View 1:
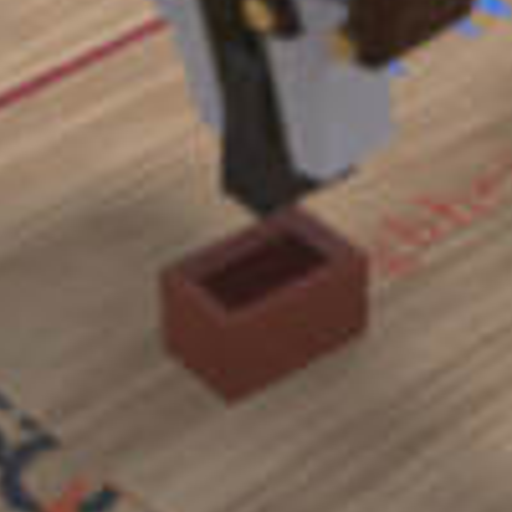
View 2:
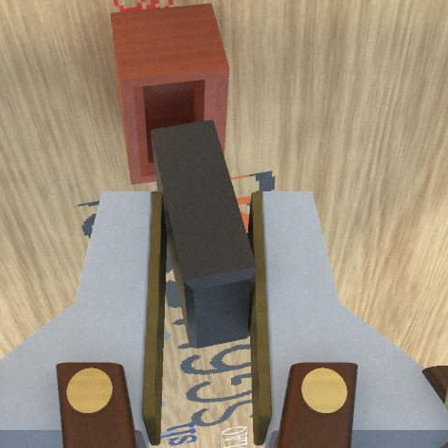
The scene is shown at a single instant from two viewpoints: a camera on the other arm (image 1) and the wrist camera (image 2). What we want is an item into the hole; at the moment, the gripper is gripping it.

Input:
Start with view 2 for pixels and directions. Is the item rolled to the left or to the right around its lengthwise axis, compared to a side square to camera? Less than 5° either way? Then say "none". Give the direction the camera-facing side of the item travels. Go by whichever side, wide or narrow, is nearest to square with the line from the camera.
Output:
right

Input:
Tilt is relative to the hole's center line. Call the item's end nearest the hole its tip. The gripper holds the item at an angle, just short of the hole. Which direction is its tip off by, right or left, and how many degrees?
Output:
Left, 2 degrees

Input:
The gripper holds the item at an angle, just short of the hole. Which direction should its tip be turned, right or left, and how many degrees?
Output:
Right, 2 degrees

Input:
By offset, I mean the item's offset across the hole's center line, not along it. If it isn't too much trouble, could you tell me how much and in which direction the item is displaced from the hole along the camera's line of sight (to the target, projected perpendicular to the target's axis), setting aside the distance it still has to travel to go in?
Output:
4.9 mm toward the camera

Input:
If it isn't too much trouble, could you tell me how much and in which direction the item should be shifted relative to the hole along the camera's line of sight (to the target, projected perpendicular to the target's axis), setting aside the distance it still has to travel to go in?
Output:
4.9 mm away from the camera
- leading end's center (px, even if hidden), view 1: x=289, y=186
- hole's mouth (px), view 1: x=263, y=261
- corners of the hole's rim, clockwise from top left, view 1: x=191, y=271, x=293, y=221, x=334, y=251, x=232, y=303
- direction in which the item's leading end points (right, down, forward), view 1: [-0.02, 0.80, 0.60]
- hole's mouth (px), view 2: x=176, y=130
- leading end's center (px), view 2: x=183, y=160
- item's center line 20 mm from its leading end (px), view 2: x=214, y=286
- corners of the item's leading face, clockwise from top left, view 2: x=156, y=128, x=205, y=120, x=207, y=189, x=164, y=197
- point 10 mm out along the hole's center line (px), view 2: x=187, y=183
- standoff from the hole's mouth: 9.8 mm
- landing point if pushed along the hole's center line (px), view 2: x=173, y=108
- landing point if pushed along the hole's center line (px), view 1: x=289, y=245
